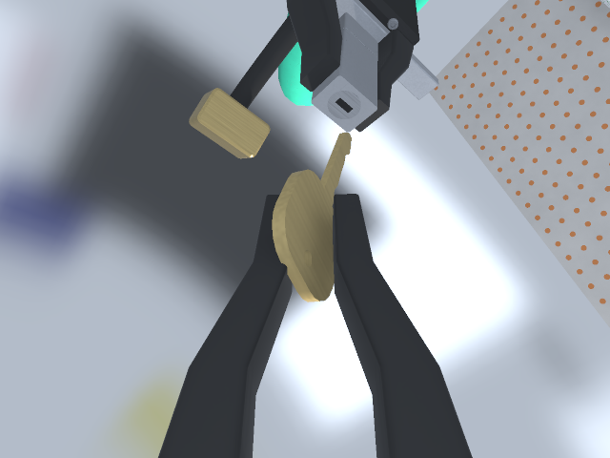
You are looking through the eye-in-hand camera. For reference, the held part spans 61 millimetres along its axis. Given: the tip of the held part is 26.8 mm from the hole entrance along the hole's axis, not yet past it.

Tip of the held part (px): (347, 136)
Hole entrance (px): (344, 105)
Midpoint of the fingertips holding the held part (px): (312, 214)
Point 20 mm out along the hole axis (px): (341, 140)
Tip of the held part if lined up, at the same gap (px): (340, 153)
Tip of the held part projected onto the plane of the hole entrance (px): (351, 88)
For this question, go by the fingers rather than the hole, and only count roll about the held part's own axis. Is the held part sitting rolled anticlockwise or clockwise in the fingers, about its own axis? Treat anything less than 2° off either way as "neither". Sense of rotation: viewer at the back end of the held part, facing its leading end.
Anticlockwise
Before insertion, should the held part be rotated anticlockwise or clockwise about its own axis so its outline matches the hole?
Anticlockwise
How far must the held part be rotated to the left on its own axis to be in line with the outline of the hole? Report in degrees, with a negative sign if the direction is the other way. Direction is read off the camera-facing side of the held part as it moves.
25
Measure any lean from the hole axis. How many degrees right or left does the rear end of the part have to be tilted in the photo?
9° right.
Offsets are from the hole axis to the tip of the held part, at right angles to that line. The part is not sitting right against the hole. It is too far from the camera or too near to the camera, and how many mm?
Too near to the camera, by 7.1 mm.
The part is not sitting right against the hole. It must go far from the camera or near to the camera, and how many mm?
Far from the camera, by 7.1 mm.
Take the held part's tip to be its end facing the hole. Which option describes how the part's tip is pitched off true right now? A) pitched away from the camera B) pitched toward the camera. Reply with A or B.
A
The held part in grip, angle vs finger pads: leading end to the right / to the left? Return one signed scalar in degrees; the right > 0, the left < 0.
14
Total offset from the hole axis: 7.4 mm
